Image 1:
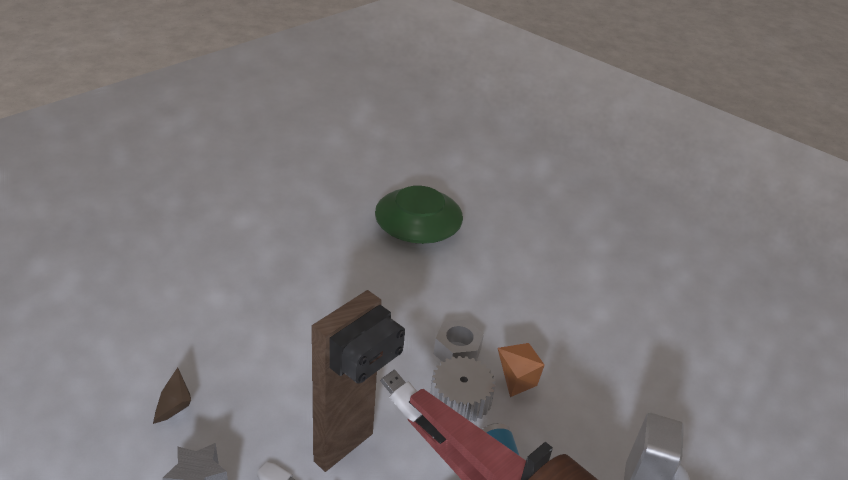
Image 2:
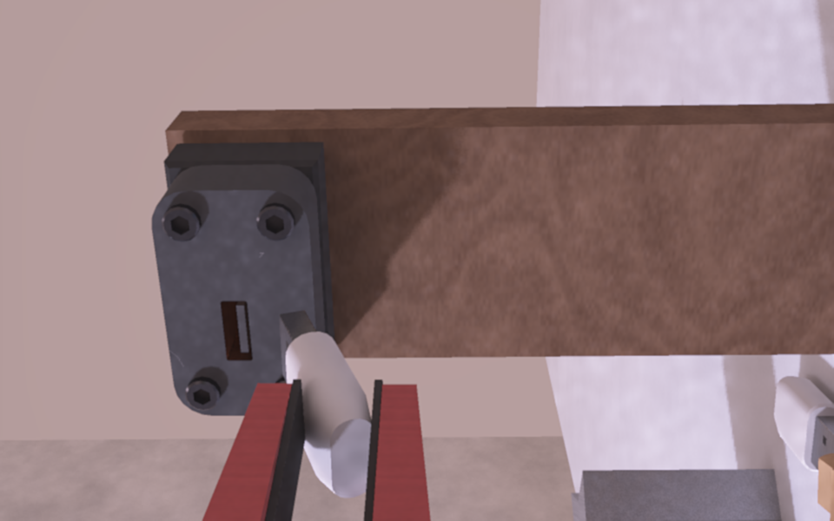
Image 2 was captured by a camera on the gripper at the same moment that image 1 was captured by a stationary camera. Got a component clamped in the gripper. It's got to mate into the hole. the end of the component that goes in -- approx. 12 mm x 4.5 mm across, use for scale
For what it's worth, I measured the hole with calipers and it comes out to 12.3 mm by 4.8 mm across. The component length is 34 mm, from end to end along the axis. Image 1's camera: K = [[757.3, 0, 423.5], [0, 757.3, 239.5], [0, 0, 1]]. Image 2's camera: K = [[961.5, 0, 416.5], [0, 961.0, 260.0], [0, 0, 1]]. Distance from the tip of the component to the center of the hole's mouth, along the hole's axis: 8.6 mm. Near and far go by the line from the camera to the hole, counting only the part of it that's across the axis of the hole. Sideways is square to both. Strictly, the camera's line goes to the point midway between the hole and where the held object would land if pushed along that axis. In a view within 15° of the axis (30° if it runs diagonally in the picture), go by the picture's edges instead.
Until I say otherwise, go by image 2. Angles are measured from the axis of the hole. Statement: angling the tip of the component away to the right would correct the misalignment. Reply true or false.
true
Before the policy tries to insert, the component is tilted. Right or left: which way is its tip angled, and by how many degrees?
Left, 20 degrees
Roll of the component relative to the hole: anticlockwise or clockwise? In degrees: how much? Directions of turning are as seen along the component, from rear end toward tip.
Clockwise, 1°
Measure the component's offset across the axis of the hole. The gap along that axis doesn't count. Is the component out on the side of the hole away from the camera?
No
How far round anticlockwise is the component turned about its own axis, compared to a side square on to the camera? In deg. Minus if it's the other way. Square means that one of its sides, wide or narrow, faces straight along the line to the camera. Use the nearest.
-20
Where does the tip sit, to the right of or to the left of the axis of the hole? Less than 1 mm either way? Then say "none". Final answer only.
Right
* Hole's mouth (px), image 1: (376, 357)
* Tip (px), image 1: (387, 374)
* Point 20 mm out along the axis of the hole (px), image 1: (398, 374)
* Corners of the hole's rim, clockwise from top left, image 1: (369, 360), (382, 350), (382, 355), (369, 365)
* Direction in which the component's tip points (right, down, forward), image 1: [-0.65, -0.72, 0.25]
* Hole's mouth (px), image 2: (236, 331)
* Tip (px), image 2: (293, 342)
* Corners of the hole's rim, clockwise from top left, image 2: (220, 301), (247, 300), (253, 360), (226, 360)
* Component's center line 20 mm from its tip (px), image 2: (325, 404)
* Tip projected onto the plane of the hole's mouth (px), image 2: (299, 318)
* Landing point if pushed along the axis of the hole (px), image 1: (378, 367)
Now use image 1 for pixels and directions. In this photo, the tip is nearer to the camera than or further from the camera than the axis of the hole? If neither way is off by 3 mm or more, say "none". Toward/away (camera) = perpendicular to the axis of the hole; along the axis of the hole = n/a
Further
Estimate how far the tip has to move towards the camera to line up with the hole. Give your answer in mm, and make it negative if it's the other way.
11
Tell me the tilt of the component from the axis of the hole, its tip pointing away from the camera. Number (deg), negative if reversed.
-17
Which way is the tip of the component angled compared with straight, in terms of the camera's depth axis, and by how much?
Toward the camera, 17°
